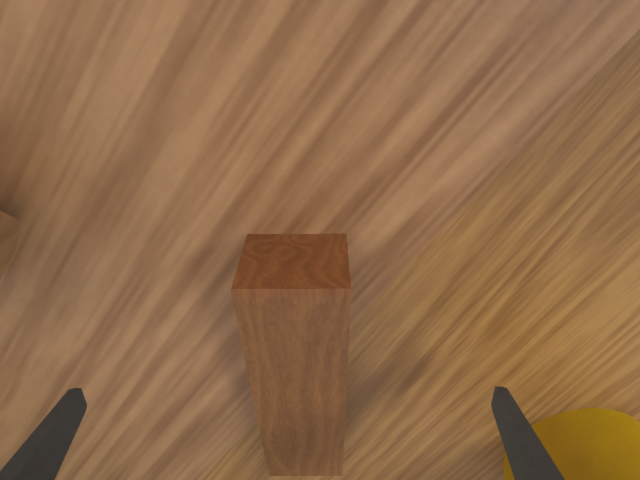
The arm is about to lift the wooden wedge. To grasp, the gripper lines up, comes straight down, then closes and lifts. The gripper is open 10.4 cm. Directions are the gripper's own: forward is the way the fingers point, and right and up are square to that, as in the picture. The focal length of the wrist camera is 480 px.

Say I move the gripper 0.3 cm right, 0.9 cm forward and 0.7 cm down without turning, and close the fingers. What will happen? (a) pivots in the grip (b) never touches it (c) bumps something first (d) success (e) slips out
d
